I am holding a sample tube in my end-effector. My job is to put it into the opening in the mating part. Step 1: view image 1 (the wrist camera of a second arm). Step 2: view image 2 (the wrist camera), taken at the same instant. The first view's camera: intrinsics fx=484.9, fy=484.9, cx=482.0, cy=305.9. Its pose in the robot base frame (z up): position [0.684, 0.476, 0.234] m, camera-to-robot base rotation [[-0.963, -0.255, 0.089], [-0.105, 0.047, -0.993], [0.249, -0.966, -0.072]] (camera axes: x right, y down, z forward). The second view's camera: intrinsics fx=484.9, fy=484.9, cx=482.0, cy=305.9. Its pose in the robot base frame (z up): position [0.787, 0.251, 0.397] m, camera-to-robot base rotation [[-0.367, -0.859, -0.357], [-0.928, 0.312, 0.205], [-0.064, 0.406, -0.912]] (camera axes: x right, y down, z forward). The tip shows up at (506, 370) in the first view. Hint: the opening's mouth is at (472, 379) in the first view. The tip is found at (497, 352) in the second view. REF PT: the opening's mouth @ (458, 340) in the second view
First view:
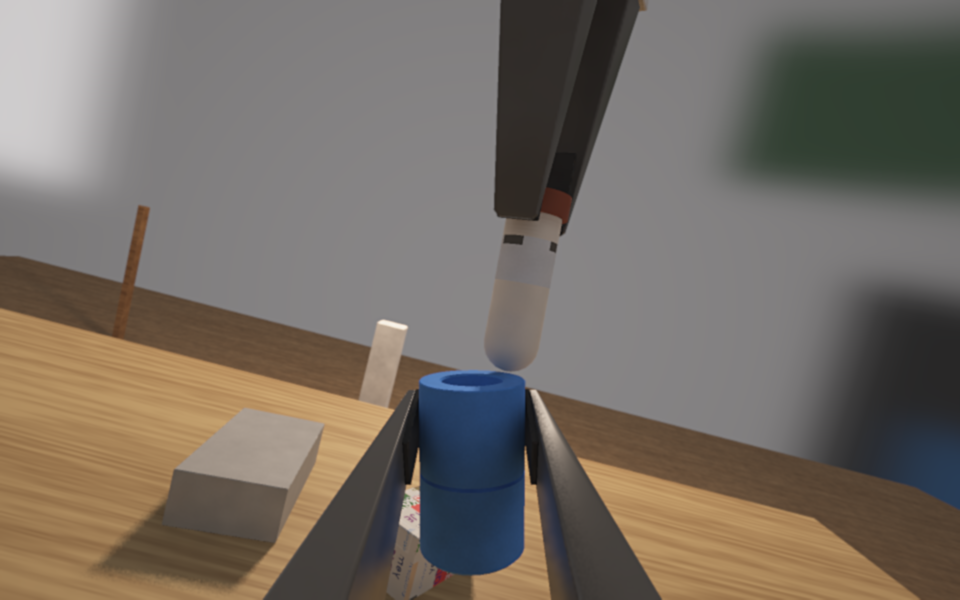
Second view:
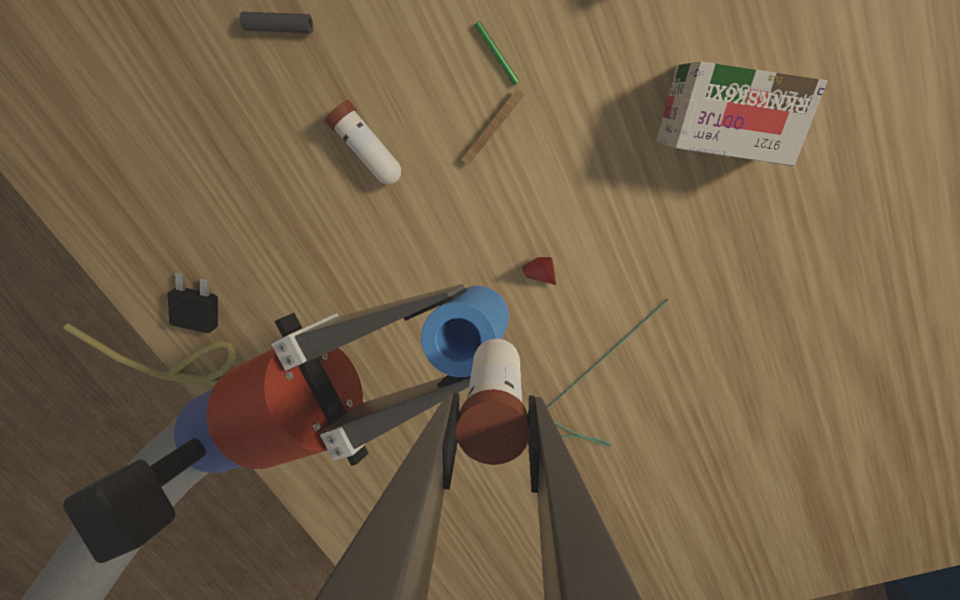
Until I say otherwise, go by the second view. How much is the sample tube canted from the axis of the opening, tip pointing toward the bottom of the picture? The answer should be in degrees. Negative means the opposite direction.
-8

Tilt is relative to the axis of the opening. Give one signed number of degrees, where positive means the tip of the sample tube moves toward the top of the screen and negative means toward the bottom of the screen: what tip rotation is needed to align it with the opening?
-8

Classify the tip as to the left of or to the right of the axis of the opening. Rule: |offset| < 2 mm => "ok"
Right

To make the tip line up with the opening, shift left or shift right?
Left

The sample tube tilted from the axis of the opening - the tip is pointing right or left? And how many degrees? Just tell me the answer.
Left, 6 degrees

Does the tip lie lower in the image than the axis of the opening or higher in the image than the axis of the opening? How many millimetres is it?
Lower, 5 mm

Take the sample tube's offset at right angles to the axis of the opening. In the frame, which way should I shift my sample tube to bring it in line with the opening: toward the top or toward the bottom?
top
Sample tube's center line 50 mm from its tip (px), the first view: (530, 237)
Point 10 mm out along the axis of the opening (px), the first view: (472, 350)
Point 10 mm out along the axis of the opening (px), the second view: (453, 345)
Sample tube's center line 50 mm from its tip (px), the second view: (494, 408)
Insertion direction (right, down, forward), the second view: [0.15, -0.18, 0.97]
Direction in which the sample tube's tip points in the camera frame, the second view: [0.05, -0.32, 0.94]
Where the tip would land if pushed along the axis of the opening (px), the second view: (497, 352)
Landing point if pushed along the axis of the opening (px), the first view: (506, 371)
